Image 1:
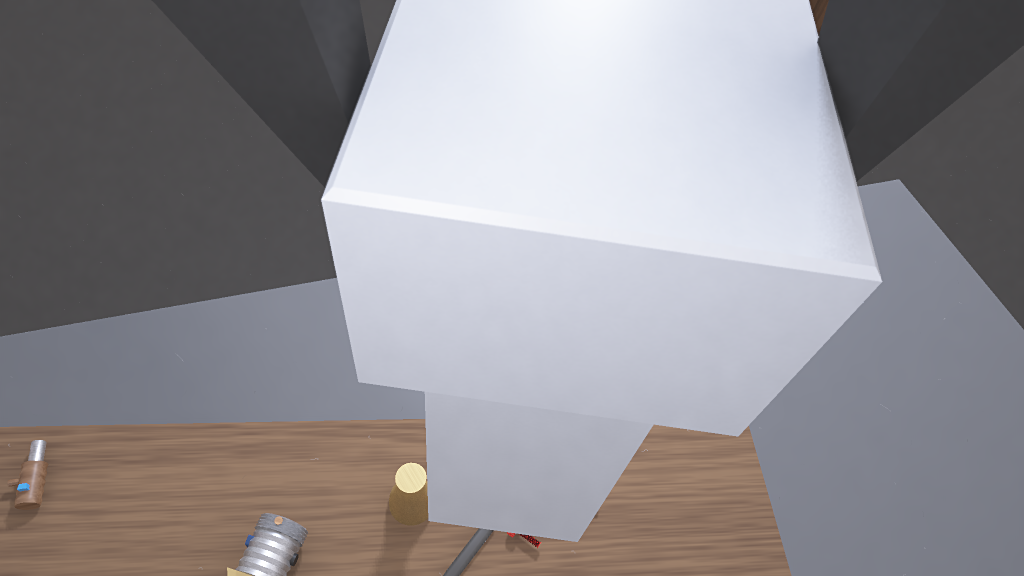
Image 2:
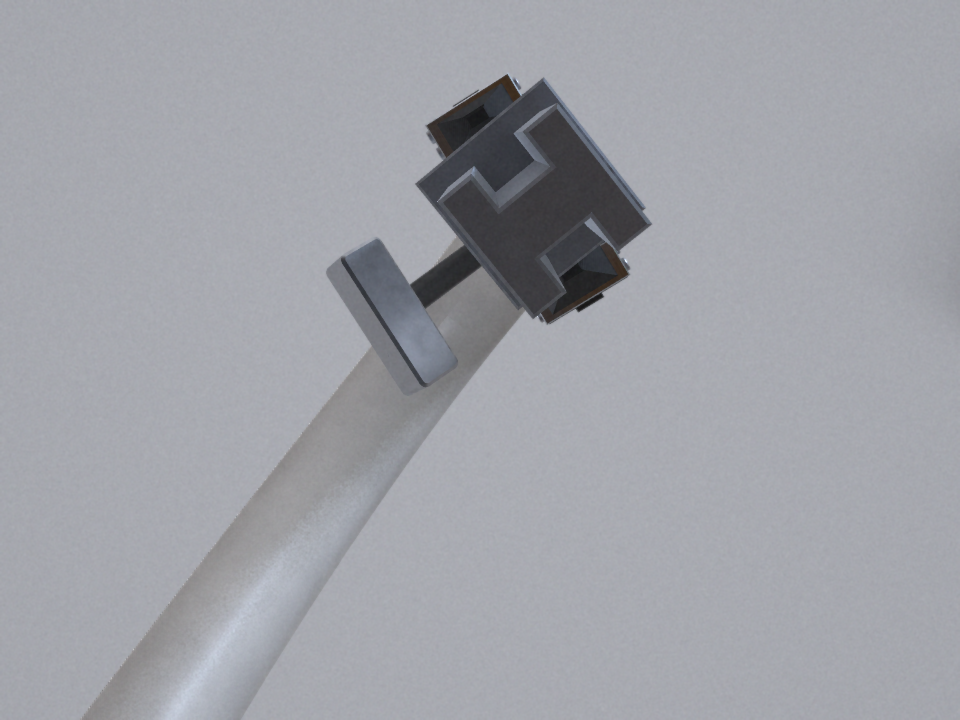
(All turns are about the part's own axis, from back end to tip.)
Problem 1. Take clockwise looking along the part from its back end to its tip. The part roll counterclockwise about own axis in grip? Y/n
no
